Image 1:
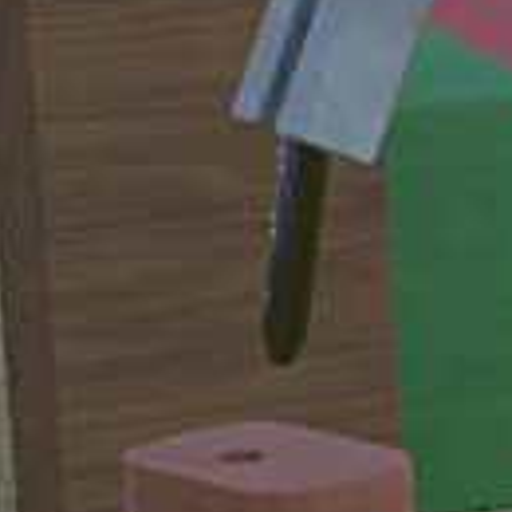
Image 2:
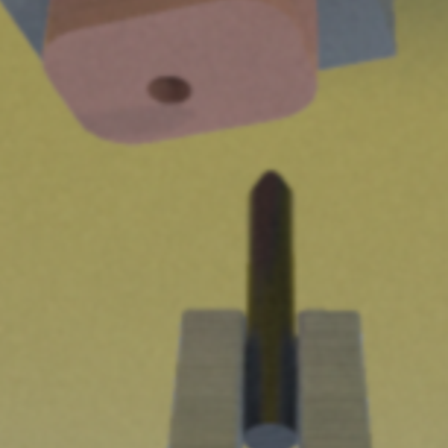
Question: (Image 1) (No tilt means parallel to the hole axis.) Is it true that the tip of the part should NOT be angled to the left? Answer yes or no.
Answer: yes
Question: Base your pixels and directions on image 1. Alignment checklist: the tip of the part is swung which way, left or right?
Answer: left
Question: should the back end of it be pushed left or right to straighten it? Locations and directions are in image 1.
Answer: left
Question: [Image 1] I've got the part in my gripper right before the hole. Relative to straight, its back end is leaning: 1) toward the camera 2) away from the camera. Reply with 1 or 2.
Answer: 2
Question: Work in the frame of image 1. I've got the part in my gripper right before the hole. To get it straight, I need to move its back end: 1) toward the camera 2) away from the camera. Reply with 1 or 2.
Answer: 1
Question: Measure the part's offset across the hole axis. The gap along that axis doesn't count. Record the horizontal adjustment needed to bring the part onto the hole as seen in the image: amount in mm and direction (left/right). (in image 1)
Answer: 5.2 mm left
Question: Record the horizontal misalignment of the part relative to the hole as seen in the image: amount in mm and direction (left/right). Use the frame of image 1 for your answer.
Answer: 5.2 mm right
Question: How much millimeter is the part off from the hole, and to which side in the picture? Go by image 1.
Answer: 5.2 mm to the right
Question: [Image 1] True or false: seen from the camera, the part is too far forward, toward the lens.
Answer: True
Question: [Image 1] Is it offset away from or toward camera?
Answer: Toward
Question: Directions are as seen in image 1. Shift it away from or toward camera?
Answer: Away
